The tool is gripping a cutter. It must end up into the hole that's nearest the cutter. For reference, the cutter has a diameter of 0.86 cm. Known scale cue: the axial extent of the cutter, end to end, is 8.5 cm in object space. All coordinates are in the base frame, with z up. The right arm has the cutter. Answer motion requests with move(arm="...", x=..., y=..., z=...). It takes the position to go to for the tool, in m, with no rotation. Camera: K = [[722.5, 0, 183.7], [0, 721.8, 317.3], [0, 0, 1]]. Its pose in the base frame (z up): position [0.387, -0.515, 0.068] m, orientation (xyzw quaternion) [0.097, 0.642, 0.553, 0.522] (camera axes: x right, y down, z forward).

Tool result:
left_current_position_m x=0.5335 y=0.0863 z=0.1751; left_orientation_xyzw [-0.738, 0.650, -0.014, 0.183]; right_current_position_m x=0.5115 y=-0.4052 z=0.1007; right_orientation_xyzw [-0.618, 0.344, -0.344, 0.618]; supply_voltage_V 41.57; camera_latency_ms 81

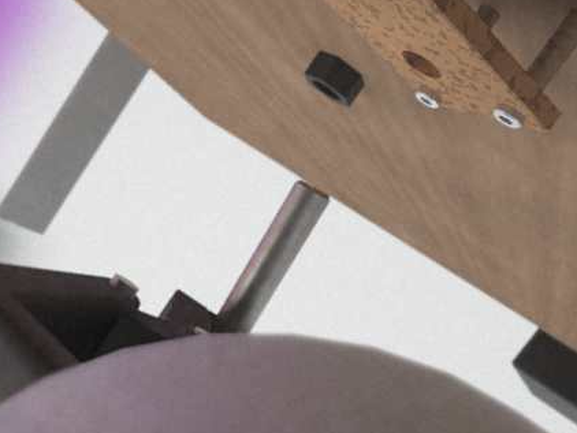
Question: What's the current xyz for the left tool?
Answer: x=0.5335 y=0.0863 z=0.1751
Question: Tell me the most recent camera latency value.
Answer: 81 ms
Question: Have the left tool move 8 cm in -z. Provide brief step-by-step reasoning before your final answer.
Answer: Now at x=0.5335 y=0.0863 z=0.1751
Move by x=0.0000 y=0.0000 z=-0.0800
x: 0.5335 + 0.0000 = 0.5335
y: 0.0863 + 0.0000 = 0.0863
z: 0.1751 - 0.0800 = 0.0951
Answer: move(arm="left", x=0.5335, y=0.0863, z=0.0951)
